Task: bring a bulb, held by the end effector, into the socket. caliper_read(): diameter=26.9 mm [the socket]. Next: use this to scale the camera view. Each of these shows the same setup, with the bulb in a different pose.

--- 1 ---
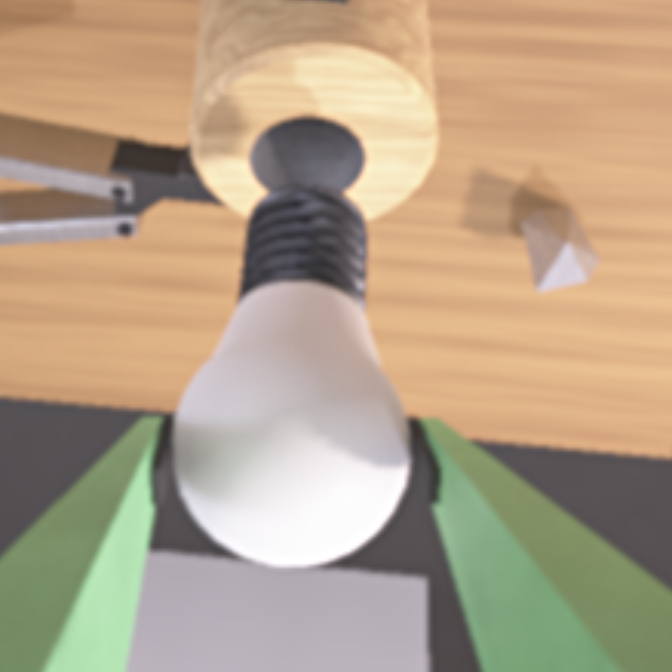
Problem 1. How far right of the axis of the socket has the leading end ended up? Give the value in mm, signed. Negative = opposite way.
0.0
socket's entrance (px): x=307, y=161

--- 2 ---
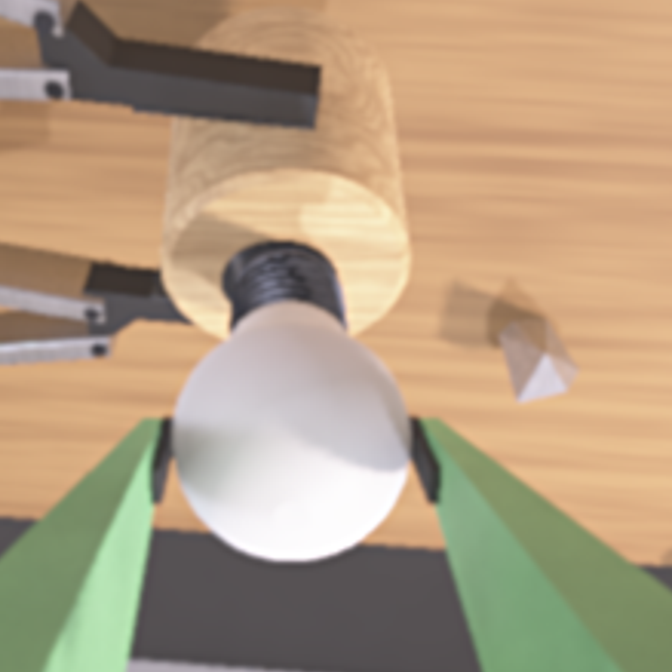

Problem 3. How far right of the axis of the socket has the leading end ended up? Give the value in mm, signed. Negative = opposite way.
1.8
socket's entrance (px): x=279, y=283

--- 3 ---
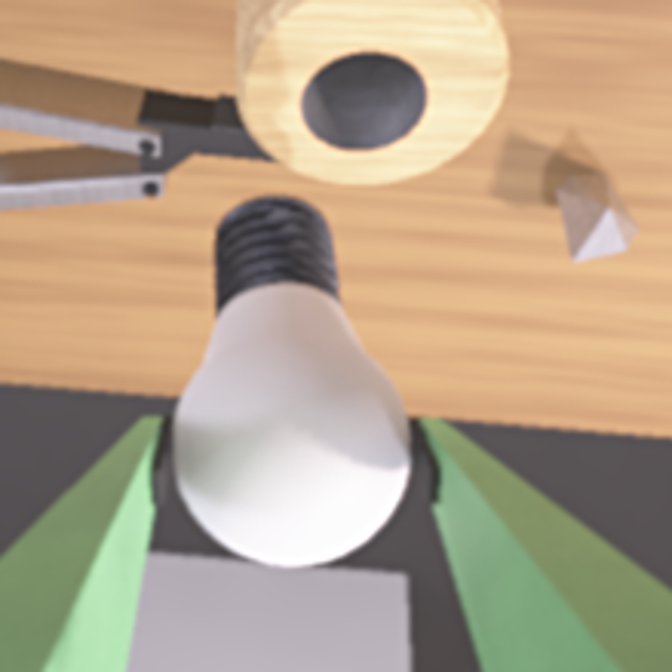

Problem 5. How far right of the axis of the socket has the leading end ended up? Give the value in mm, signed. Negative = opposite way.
-20.5
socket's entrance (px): x=363, y=104

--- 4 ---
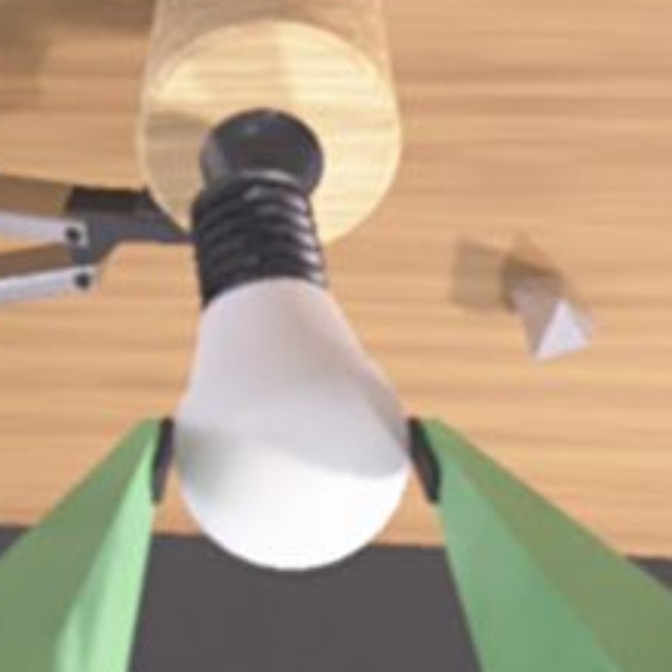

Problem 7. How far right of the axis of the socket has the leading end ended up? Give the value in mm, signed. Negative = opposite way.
-2.7
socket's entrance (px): x=262, y=164

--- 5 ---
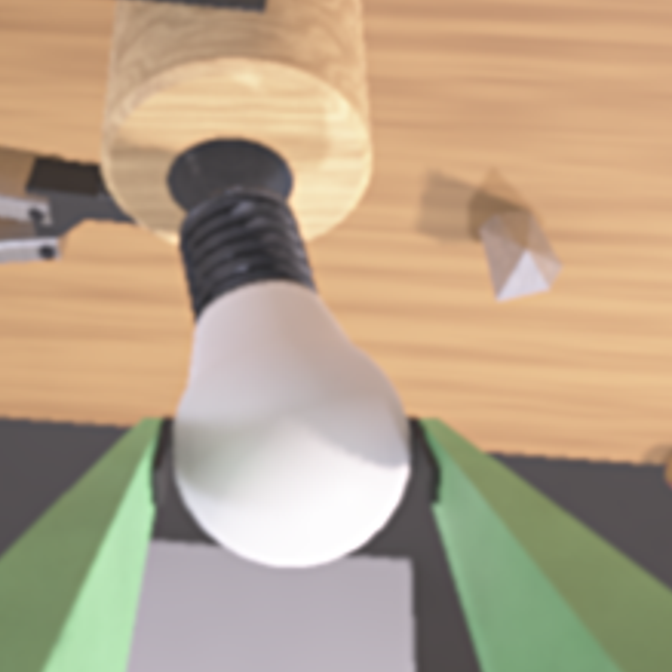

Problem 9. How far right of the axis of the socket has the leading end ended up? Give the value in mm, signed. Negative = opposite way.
1.3
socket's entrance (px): x=230, y=184

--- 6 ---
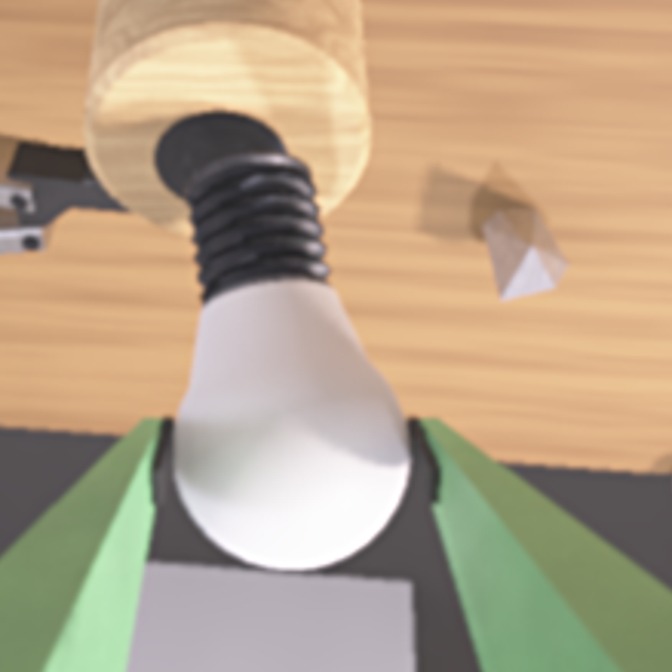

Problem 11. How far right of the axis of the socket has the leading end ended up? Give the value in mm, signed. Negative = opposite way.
5.5
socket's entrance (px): x=221, y=162

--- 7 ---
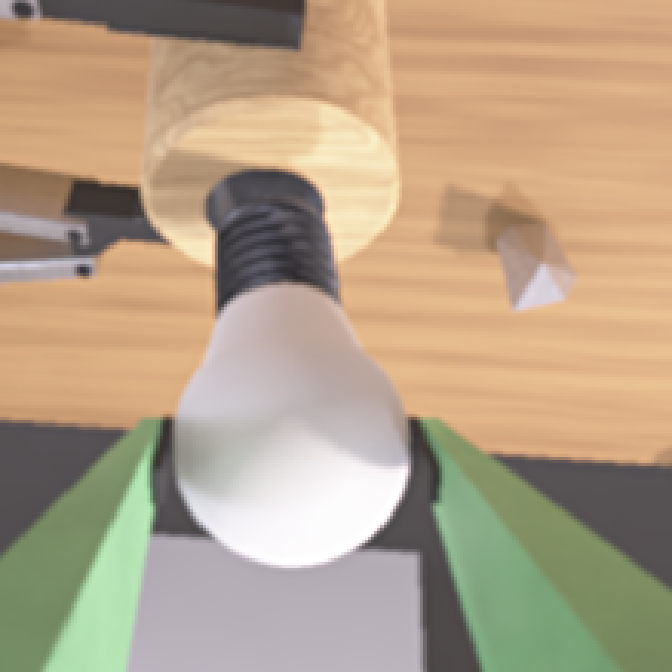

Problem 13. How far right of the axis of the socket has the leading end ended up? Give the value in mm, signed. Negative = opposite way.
1.6
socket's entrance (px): x=264, y=210

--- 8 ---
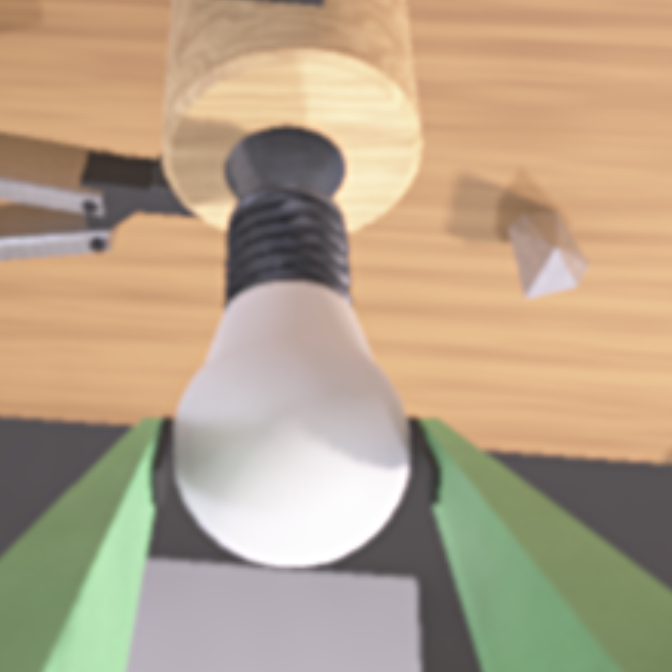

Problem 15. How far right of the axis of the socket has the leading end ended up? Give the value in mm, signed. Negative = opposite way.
0.0
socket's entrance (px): x=285, y=172
